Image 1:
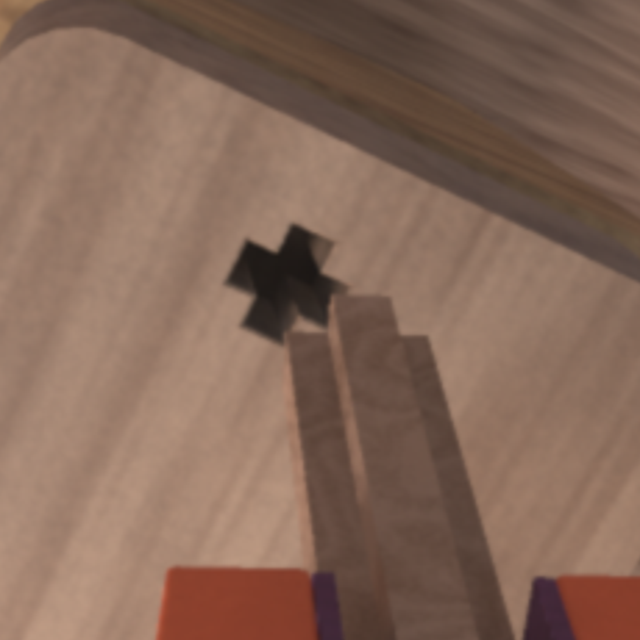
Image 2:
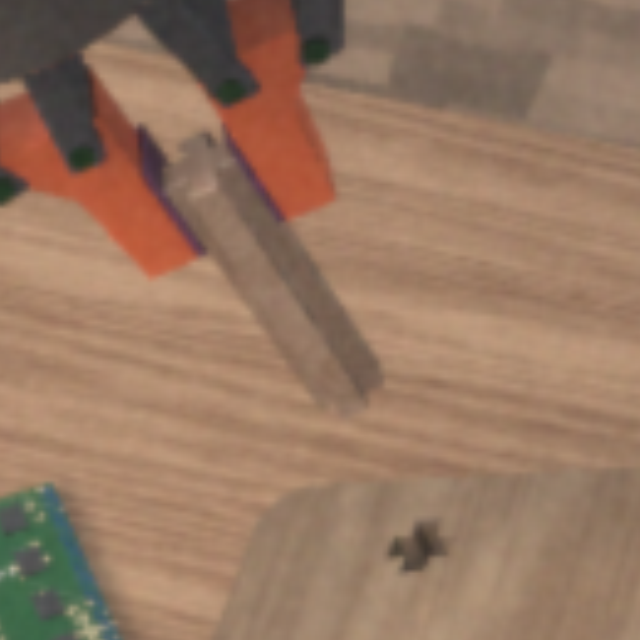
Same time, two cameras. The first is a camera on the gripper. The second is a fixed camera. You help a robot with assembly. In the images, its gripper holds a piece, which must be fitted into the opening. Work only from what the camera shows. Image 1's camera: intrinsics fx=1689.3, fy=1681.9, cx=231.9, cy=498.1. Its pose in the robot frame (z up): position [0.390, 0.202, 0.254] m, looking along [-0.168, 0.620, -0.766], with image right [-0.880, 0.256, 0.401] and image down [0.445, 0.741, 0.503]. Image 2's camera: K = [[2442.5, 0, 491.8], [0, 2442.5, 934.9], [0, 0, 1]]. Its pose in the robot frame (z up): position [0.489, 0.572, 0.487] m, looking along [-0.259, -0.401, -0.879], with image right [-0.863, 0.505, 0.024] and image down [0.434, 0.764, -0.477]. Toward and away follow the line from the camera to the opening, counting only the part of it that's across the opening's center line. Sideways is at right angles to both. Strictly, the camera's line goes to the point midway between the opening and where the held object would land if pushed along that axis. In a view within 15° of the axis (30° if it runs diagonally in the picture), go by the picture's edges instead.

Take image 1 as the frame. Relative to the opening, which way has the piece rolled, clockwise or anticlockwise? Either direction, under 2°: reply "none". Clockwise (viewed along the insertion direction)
anticlockwise
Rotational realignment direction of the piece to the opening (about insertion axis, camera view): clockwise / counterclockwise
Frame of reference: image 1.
clockwise
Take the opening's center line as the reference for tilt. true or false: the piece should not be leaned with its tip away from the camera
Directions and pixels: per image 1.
false
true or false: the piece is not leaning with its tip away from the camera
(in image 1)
true
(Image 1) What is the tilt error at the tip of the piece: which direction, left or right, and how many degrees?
Right, 5°
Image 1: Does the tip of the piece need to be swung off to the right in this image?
No.
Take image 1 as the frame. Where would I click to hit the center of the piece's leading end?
(354,356)
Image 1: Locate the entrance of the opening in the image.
(288,284)
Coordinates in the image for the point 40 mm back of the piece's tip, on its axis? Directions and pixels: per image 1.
(403,604)
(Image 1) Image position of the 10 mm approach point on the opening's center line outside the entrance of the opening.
(297,309)
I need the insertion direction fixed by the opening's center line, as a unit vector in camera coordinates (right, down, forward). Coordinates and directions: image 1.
[-0.07, -0.39, 0.92]
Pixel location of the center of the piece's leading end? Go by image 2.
(351,388)
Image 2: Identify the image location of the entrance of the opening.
(420,544)
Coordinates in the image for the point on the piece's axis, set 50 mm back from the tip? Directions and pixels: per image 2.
(237,221)
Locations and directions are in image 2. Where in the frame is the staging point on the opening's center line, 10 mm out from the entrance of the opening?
(402,511)
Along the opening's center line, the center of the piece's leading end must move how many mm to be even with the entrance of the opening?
39.7 mm
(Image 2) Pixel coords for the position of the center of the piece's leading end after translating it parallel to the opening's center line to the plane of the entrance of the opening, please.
(427,526)
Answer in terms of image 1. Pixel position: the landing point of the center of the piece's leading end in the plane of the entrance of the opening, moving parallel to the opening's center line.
(307,249)
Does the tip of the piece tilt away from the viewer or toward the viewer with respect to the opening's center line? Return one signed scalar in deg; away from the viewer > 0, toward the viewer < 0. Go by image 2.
9
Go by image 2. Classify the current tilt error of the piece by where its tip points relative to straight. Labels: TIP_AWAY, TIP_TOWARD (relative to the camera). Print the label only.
TIP_AWAY
